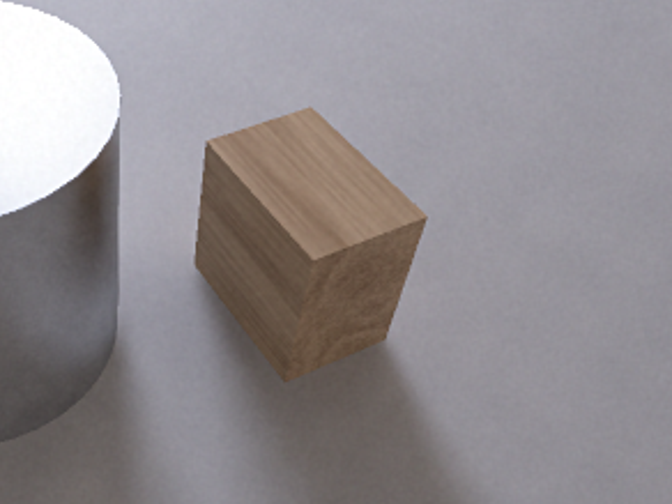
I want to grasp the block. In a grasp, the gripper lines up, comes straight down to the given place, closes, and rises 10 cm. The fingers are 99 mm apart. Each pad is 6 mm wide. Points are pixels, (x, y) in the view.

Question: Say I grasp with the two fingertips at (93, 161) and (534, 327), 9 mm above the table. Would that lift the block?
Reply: No
